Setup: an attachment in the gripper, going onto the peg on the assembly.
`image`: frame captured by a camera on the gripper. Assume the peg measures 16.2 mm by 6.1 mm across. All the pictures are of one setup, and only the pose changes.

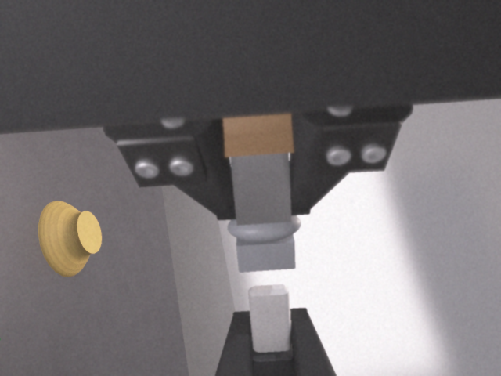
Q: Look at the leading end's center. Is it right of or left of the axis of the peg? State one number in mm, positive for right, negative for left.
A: 0.0
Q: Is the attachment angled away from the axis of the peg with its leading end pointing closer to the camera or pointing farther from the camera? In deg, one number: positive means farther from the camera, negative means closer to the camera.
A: 0
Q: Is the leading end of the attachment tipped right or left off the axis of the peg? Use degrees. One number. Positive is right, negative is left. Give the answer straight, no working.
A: 0
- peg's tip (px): [268, 287]
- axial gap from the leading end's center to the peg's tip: 11.1 mm

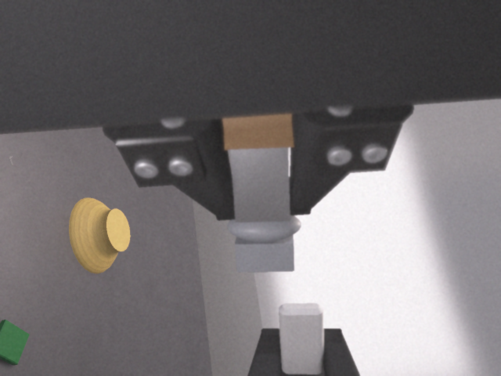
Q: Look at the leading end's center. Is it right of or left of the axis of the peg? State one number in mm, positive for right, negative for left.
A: -12.1
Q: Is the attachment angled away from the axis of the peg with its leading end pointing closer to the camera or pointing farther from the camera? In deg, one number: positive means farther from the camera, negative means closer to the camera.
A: -4
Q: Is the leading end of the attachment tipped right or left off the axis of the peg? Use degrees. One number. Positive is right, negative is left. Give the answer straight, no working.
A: -1
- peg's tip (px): [300, 305]
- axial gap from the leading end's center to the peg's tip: 11.4 mm

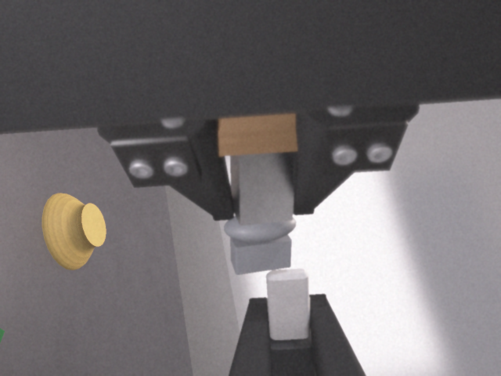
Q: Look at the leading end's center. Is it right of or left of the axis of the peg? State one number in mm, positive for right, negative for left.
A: -9.9
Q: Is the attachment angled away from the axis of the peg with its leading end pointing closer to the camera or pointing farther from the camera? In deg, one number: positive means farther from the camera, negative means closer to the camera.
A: -1
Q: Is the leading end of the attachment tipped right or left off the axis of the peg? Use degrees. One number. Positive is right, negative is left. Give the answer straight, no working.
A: -4
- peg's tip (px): [287, 271]
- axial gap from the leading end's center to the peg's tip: 2.3 mm

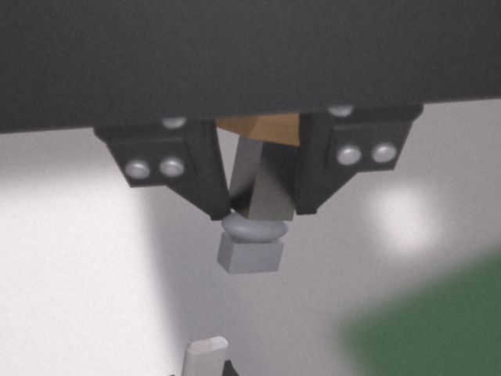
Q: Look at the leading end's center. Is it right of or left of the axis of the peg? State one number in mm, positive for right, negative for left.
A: 9.1
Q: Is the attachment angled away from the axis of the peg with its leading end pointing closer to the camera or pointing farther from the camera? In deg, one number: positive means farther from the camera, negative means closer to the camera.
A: 0
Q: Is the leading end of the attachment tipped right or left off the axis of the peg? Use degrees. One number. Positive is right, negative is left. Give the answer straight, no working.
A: -1
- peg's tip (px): [207, 341]
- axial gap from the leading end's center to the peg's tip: 27.1 mm

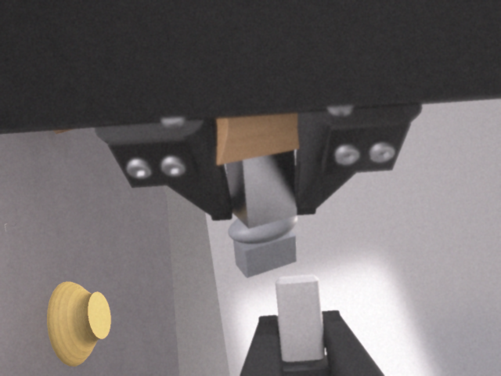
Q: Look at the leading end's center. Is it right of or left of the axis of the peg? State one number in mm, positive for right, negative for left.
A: -10.9
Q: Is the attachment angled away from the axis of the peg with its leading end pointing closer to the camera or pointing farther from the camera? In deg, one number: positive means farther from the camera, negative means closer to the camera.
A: 22
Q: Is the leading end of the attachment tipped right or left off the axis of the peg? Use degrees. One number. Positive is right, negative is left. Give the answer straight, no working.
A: -2
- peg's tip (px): [296, 276]
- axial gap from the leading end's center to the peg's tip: 5.3 mm

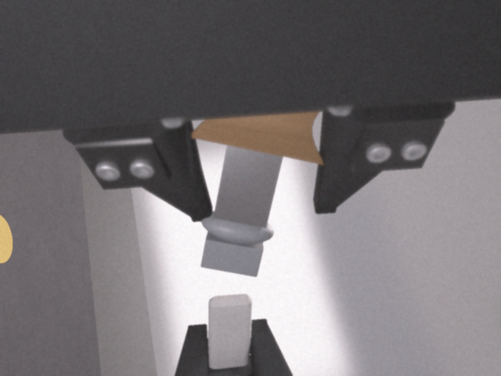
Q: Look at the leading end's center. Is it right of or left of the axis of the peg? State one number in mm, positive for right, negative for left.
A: -0.8
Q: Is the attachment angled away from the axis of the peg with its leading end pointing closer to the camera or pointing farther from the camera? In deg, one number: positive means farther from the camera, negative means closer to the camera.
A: -2
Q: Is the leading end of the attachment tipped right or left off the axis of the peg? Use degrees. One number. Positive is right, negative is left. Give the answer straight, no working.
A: -9
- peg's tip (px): [230, 297]
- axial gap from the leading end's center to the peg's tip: 8.3 mm

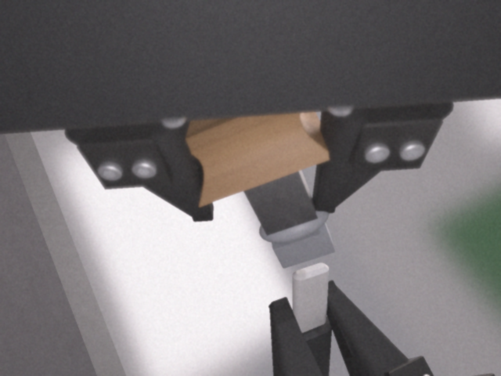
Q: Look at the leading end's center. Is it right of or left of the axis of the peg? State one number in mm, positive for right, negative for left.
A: -1.8
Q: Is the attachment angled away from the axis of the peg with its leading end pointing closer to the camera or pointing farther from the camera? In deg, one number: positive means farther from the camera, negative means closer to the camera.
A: 13
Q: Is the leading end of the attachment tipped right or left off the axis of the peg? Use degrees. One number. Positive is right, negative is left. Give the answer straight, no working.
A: 18
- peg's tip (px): [310, 268]
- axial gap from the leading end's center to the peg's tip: 9.3 mm

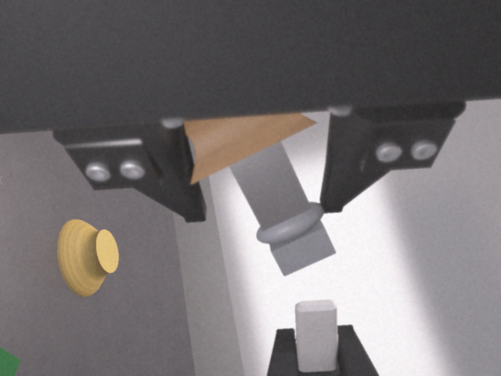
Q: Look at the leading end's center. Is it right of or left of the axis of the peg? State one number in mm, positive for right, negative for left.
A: -2.6
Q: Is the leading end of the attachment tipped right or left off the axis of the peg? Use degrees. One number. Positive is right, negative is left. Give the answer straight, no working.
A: 22
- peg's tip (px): [315, 302]
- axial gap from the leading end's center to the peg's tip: 16.8 mm
